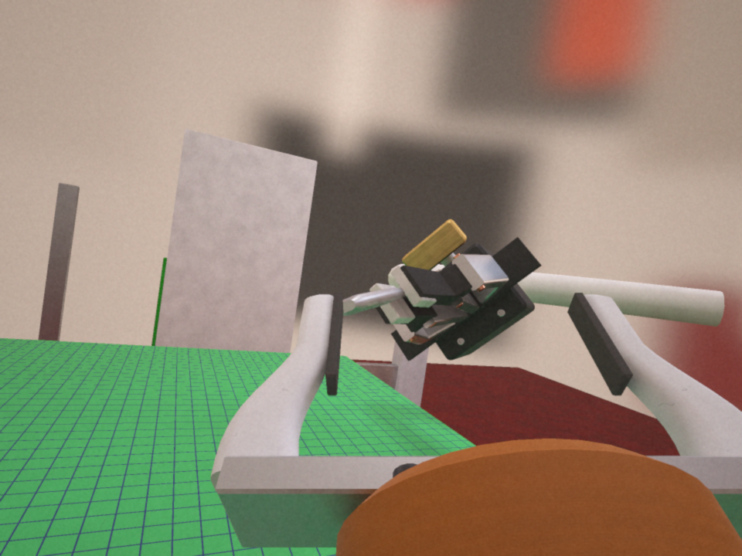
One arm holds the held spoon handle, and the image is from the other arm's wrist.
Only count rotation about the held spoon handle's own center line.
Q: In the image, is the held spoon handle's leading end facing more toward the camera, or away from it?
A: Toward
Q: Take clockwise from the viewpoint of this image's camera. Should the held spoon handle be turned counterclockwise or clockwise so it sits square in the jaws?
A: Counterclockwise
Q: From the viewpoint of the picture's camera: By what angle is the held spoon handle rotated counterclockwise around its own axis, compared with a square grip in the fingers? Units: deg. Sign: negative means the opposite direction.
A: -16
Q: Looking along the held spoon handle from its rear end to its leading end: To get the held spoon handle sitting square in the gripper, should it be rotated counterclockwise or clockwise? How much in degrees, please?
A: 16 deg clockwise
